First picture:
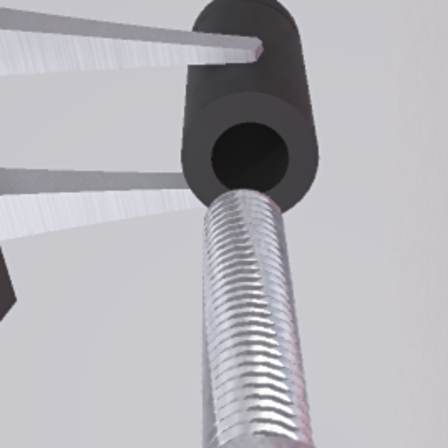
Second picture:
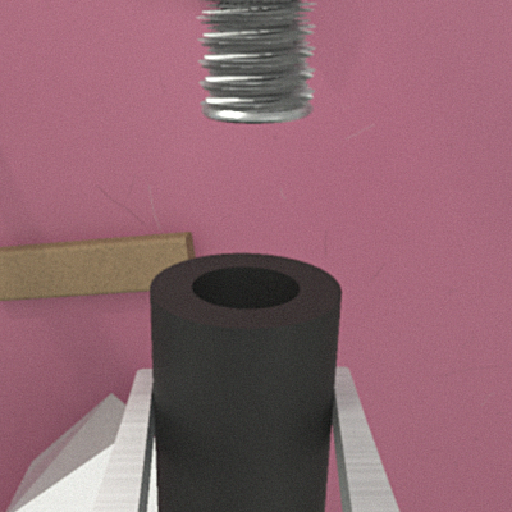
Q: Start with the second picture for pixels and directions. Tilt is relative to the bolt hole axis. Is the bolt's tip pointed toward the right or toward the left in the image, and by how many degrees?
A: Toward the right, 2°
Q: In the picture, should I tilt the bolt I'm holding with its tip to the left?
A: Yes
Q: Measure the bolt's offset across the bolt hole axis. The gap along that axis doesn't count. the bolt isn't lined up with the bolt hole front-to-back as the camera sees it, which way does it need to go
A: back, away from the camera
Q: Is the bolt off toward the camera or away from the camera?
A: toward the camera
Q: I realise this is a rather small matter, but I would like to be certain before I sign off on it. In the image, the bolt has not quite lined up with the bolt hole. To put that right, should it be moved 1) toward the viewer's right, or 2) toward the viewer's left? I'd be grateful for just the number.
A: 2
